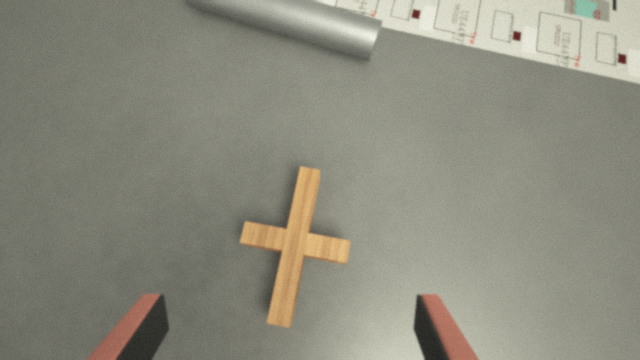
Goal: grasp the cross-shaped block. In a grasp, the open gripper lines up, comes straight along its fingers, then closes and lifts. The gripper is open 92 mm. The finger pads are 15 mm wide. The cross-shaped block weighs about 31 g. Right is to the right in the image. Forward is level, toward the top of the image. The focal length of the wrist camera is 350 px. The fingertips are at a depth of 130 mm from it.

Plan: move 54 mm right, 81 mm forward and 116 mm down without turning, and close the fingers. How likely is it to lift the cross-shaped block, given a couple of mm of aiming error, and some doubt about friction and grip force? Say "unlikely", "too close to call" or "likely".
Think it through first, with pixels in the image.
Open fingertips: (315, 187) and (436, 188)
Their height above the table: 7 mm
Way in: a finger hits the cross-shaped block at (311, 208).
Answer: unlikely

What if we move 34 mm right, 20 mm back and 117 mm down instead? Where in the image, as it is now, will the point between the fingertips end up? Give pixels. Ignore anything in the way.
(353, 332)

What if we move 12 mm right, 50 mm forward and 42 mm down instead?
(321, 206)

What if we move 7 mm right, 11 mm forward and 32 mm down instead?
(310, 281)

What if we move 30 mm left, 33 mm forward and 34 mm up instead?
(188, 205)
